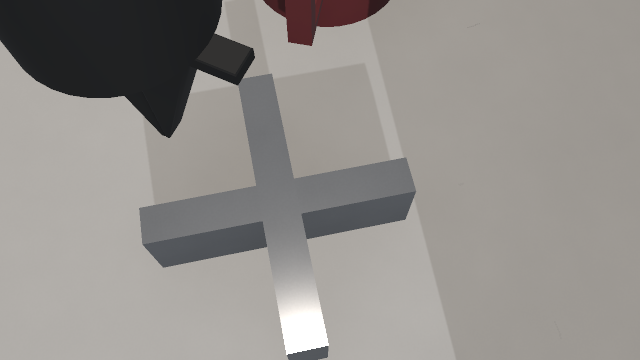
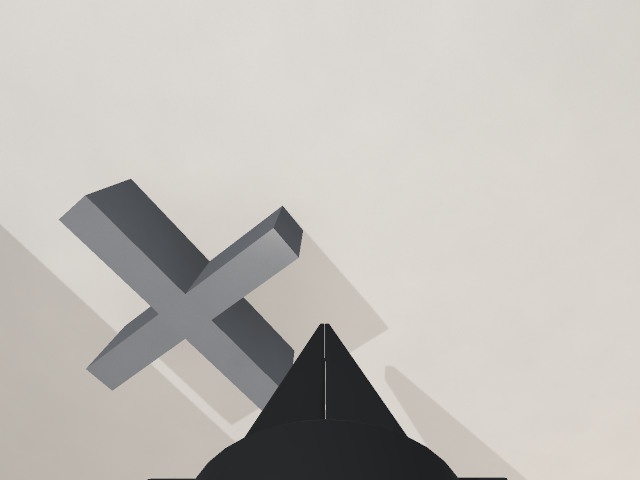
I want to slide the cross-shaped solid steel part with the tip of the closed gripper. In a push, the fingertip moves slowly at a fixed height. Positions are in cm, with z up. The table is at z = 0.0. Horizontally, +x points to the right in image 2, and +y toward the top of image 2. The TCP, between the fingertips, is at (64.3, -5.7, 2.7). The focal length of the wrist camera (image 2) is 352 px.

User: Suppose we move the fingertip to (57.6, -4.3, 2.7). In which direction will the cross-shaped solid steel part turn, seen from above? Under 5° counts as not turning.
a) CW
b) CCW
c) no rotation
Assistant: c
